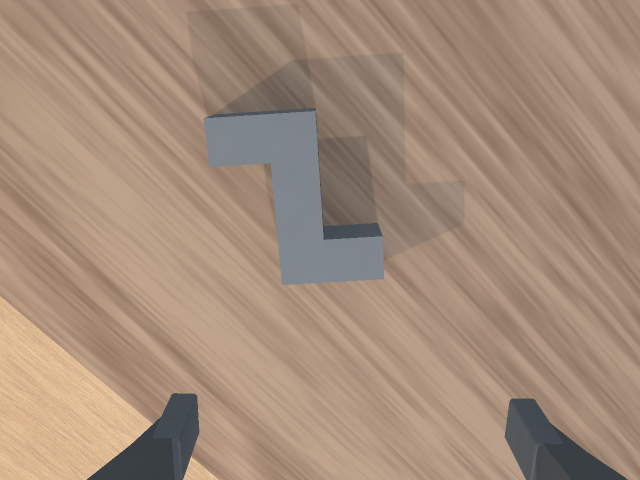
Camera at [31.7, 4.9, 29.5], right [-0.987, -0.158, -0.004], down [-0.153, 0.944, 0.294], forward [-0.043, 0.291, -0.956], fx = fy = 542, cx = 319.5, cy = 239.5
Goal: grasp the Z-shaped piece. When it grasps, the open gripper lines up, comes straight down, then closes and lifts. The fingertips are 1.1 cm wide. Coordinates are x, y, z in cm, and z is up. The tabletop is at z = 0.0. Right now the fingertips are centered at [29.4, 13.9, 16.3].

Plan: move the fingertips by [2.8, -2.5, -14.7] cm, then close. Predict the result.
It's held firmly, and lifts cleanly.
